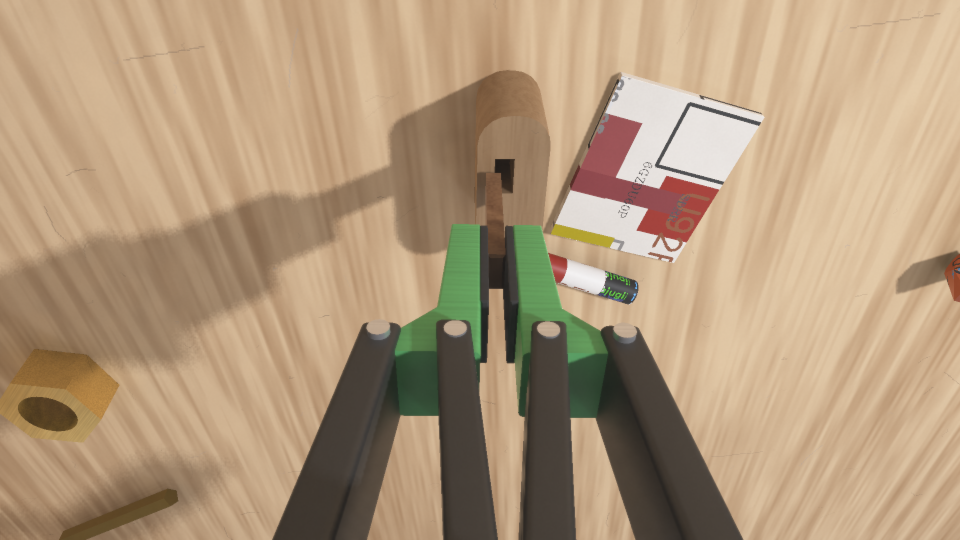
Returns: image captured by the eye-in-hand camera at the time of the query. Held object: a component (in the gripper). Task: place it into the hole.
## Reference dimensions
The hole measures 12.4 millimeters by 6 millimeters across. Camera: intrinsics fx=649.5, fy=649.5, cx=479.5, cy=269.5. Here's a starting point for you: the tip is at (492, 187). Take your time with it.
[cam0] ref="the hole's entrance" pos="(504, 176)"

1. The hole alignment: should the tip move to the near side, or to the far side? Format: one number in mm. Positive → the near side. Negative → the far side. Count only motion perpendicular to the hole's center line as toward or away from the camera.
2.5
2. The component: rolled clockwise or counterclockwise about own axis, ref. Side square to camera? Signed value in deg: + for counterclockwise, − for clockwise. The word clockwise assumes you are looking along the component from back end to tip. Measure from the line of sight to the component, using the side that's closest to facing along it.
-4
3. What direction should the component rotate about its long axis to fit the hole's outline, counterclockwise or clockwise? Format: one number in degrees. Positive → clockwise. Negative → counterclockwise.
0
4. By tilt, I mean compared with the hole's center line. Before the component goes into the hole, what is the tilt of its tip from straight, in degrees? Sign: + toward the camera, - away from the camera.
-4°
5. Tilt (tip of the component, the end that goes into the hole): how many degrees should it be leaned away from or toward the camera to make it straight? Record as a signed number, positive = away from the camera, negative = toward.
-4°
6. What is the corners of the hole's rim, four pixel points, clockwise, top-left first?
(495, 158), (514, 158), (512, 193), (493, 193)
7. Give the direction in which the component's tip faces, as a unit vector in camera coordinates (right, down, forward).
[0.00, -0.58, 0.81]
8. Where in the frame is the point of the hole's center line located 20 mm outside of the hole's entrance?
(507, 213)
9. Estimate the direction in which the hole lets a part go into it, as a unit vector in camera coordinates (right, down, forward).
[-0.02, -0.64, 0.77]
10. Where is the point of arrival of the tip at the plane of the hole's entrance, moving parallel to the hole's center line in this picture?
(492, 184)
